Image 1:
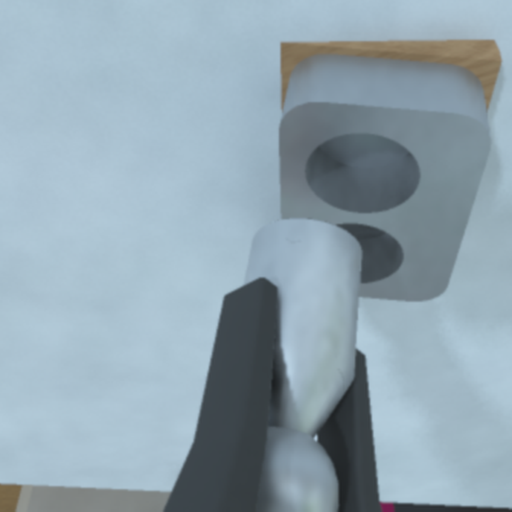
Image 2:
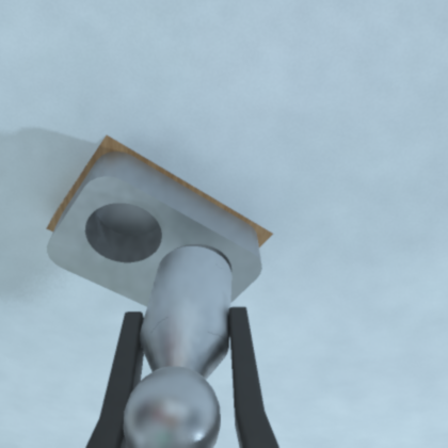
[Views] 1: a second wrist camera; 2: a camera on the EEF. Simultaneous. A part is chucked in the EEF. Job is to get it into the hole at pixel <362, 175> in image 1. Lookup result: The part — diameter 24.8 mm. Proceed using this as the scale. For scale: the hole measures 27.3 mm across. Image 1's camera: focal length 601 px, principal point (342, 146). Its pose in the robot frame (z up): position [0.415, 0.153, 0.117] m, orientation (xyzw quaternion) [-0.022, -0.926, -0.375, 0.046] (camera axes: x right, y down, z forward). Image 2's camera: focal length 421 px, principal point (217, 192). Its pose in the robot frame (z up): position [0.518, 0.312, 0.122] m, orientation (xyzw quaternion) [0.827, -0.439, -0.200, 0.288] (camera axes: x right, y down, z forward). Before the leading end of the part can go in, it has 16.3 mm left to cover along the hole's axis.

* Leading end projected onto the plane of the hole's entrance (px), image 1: (314, 194)
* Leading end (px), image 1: (307, 247)

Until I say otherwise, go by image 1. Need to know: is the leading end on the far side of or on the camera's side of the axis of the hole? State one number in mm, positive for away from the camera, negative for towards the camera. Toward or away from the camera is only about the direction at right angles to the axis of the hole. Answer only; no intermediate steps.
+8.2

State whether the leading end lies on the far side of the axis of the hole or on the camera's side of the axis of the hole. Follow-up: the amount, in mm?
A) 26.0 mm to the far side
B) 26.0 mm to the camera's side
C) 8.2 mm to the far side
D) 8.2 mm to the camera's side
C
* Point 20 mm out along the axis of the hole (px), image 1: (358, 243)
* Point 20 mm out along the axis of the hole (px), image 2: (195, 312)

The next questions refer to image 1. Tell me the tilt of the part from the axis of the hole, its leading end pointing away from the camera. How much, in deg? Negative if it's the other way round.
-6

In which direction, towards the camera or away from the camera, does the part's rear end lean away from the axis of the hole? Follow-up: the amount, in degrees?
6 degrees away

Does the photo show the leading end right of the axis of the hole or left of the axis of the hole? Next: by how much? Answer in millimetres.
11.0 mm left
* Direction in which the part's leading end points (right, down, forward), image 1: [0.08, -0.75, 0.65]
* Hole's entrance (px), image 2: (196, 271)
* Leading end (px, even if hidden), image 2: (194, 275)
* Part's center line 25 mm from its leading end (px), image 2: (185, 334)
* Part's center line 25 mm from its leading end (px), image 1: (292, 356)
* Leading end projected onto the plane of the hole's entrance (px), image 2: (195, 243)
